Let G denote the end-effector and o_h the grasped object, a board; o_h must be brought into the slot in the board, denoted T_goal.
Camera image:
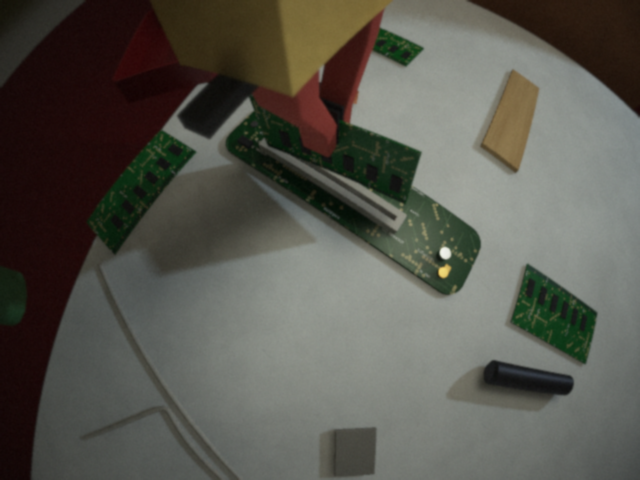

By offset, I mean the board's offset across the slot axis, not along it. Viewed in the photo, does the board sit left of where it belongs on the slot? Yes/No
No

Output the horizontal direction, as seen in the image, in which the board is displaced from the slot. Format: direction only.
right

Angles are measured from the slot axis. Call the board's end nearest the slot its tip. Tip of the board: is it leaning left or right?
Right.

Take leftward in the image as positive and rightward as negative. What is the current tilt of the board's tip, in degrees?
-7°

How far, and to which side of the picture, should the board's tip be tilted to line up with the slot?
7° to the left

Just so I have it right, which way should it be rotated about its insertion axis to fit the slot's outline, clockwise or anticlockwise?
Clockwise

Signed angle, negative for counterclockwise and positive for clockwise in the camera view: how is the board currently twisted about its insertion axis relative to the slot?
-5°

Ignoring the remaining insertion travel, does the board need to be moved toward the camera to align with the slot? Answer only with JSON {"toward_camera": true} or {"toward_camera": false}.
{"toward_camera": false}

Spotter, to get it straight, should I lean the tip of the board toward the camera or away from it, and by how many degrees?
Away from the camera, 4°
